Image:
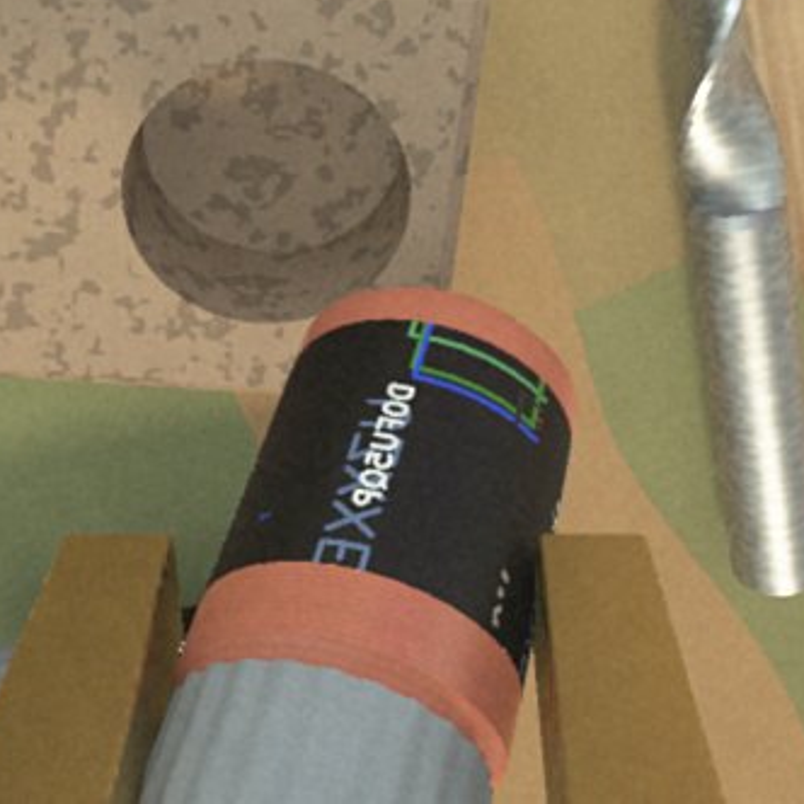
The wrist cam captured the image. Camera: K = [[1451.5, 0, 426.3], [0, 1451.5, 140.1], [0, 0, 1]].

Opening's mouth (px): [267, 196]
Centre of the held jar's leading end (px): [441, 371]
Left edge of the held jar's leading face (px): [325, 348]
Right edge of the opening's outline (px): [411, 192]
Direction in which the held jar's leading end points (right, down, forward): [0.23, -0.65, 0.72]

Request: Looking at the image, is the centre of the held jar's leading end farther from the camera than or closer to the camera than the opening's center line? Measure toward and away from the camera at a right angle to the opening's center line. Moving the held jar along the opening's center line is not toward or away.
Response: Farther

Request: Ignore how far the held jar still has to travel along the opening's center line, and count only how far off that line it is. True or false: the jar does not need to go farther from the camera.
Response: True

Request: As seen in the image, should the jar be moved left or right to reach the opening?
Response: Left

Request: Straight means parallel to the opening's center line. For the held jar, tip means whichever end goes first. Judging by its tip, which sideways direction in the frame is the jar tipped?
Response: Right

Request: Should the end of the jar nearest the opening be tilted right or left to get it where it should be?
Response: left

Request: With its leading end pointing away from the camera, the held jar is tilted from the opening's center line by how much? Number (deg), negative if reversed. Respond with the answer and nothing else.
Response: -20

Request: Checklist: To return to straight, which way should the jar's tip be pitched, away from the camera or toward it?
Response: The tip should be pitched 20° away from the camera.
